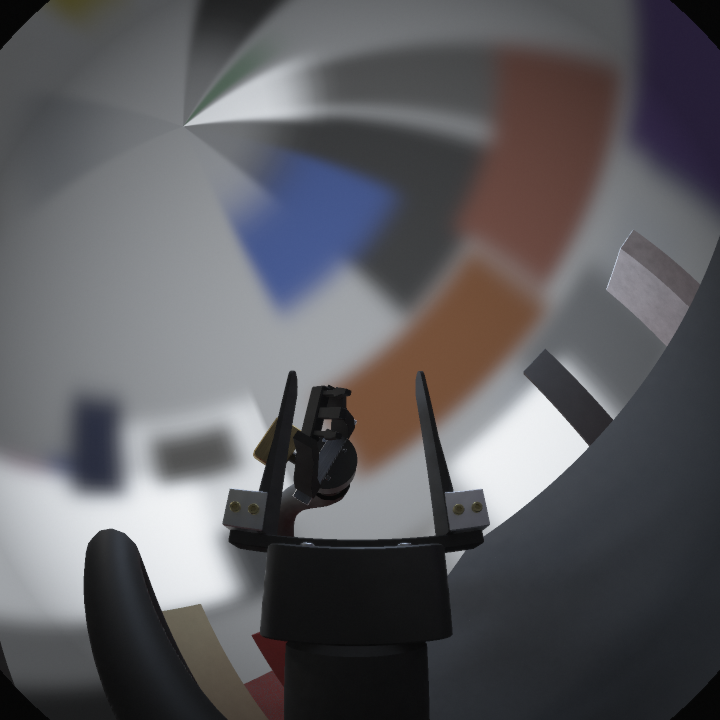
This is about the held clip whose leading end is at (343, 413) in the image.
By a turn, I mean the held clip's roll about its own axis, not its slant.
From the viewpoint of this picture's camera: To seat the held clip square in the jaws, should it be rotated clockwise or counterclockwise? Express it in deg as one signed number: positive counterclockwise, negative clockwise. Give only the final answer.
-23
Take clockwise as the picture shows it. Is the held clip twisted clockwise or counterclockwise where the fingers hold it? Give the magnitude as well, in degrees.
23° counterclockwise
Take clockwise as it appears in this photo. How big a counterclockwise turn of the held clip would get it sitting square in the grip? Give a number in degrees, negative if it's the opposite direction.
-23
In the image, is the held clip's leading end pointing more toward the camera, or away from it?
Toward
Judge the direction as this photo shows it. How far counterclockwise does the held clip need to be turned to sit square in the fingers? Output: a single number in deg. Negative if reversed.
-23
